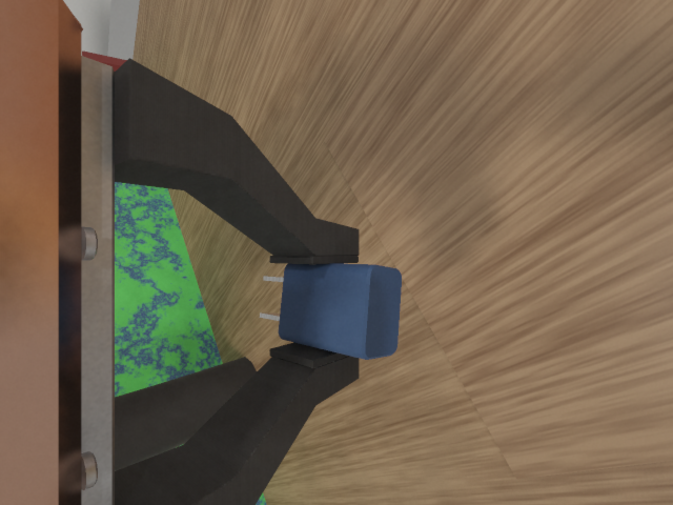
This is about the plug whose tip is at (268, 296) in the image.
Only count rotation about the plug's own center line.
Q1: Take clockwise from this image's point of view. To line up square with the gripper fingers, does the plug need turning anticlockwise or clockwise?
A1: Anticlockwise
